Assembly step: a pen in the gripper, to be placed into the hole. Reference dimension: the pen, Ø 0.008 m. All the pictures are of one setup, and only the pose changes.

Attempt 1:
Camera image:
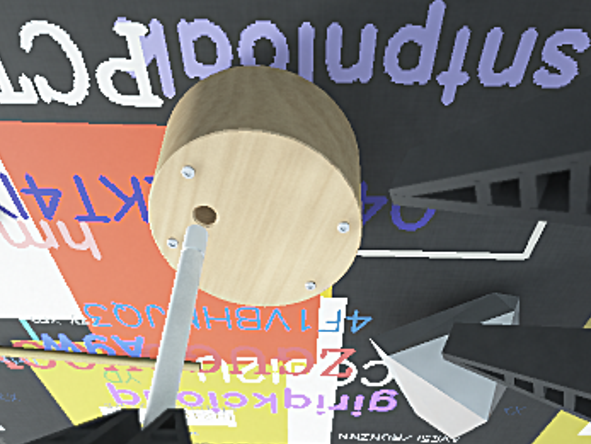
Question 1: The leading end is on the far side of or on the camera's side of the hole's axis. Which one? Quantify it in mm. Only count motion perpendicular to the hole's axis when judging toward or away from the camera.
9.4 mm to the camera's side
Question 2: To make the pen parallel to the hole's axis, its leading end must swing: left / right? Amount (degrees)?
1 degree left
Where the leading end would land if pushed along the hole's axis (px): (204, 195)

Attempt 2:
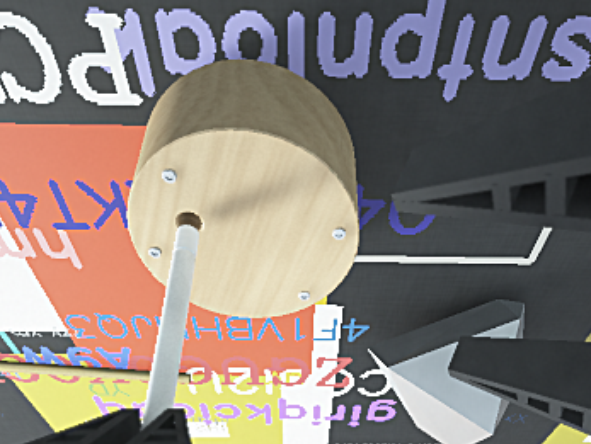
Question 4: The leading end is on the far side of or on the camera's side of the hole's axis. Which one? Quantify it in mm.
0.0 mm
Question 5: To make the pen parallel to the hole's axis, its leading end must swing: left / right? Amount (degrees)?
0 degrees
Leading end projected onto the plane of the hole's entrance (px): (189, 223)

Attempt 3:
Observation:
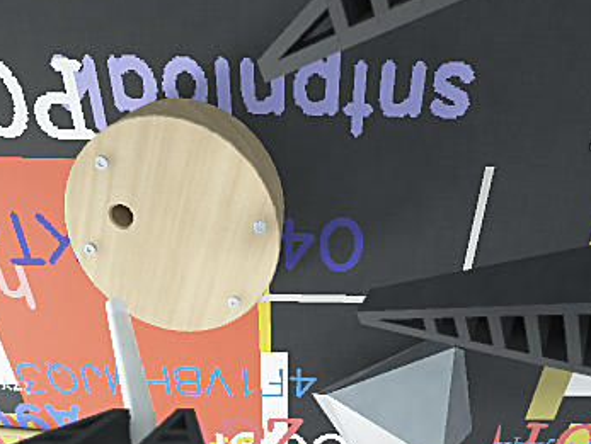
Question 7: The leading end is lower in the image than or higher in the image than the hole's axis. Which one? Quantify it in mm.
27.3 mm lower
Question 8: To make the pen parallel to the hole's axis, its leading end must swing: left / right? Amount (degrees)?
21 degrees right
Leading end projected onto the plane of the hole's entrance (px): (131, 281)

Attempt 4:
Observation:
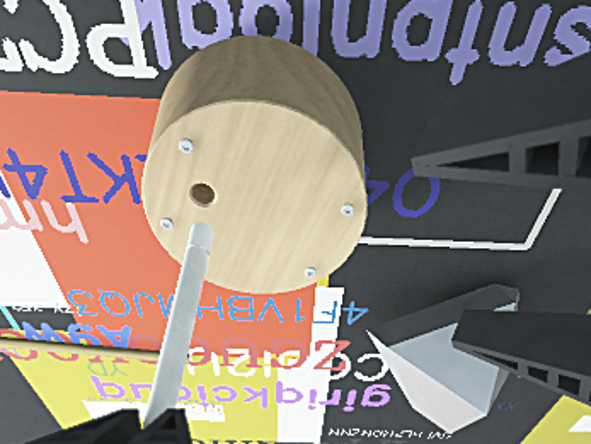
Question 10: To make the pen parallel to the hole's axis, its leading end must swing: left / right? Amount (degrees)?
3 degrees left
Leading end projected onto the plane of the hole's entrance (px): (208, 195)

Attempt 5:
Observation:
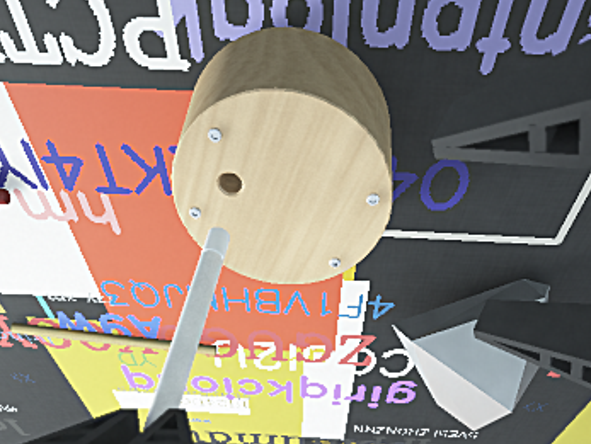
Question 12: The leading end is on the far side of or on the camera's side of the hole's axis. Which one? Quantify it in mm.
1.8 mm to the far side
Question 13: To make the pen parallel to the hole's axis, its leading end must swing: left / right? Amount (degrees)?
4 degrees left
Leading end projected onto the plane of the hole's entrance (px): (229, 188)

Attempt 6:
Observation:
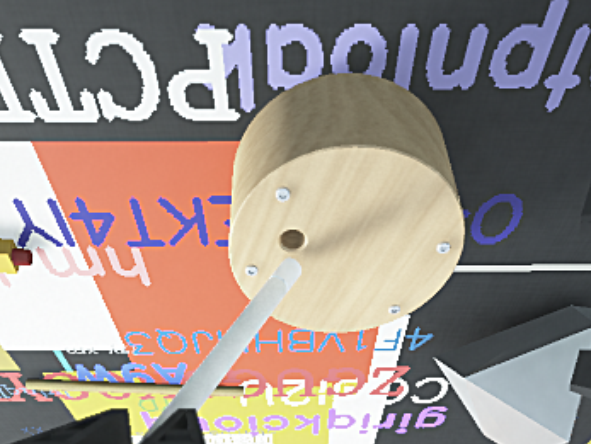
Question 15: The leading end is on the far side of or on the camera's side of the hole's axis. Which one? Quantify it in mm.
8.0 mm to the far side
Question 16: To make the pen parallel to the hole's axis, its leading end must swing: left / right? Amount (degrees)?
27 degrees left
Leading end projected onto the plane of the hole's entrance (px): (293, 258)

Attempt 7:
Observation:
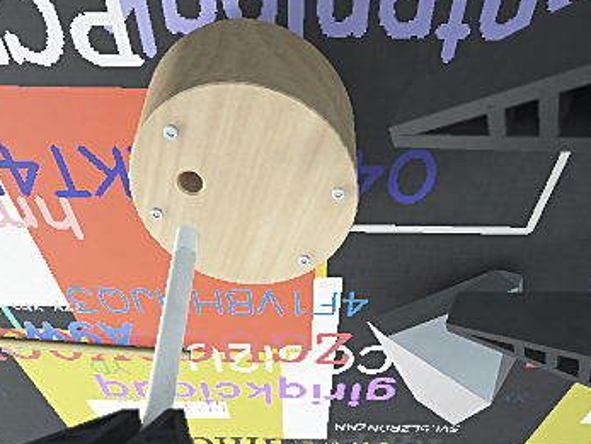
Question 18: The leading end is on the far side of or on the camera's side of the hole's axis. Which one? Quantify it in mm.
5.3 mm to the far side
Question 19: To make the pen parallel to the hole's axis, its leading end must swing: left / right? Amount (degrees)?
0 degrees
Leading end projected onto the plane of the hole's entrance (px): (194, 196)

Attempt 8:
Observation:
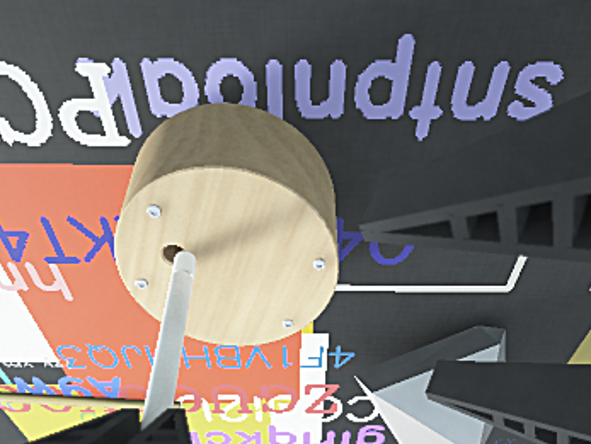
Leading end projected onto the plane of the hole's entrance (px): (186, 258)
